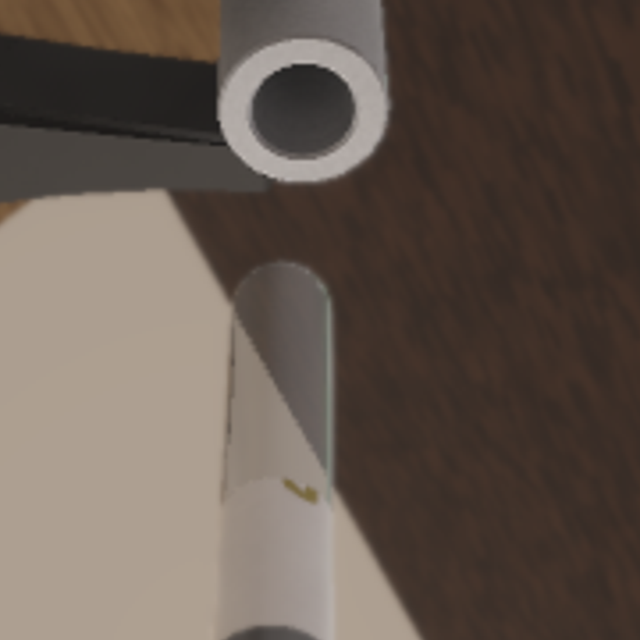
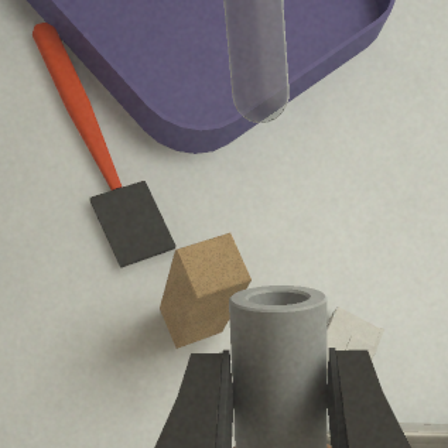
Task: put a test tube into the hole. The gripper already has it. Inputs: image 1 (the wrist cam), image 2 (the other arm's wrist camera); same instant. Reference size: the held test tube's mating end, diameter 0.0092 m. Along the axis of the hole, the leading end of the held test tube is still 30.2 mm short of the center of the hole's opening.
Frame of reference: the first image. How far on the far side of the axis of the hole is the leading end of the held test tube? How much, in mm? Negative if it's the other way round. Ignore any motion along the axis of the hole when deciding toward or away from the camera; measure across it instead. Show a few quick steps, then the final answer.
The first image: tip at [281, 284], hole at [303, 112]
The second image: tip at [263, 122], hole at [278, 296]
Let g be the gap along the axis, d the offset away from the first image's camera, and s the offset to the right in the first image
s ≈ -2.5 mm
In the first image it looks 15.2 mm out along the axis: 0.55 g + 0.83 d + 0.01 s = 15.2
In the second image it looks 28.6 mm out along the axis: 0.97 g - 0.01 d + 0.25 s = 28.6
Solving: g = 30.1 mm, d = -1.6 mm
=> -1.6

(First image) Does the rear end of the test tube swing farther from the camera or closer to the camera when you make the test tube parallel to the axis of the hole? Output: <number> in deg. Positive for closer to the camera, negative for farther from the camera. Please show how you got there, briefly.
Tip at [281, 284]
30 mm back along its center line: [276, 500]
If it were straight, that would be at [284, 514]
The difference has a component of 13.7 px closer to the camera
At about 8.56 px/mm, that's 13.7 / 8.56 = 1.6 mm
Its rear end leans asin(1.6 / 30) = 3° that way, so its tip points farther from the camera
=> -3

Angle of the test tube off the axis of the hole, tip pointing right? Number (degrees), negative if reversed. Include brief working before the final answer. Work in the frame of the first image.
Tip at [281, 284]
30 mm back along its center line: [276, 500]
If it were straight, that would be at [284, 514]
The difference has a component of 8.2 px left
At about 12.09 px/mm, that's 8.2 / 12.09 = 0.7 mm
Its rear end leans asin(0.7 / 30) = 1° that way, so its tip points right
=> +1
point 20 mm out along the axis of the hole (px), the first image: [306, 231]
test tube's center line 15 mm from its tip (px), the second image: [255, 23]
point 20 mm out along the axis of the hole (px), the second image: [275, 183]
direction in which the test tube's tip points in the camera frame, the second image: [0.08, 0.94, 0.33]
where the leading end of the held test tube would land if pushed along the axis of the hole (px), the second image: [267, 300]
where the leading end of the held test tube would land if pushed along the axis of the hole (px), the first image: [279, 98]
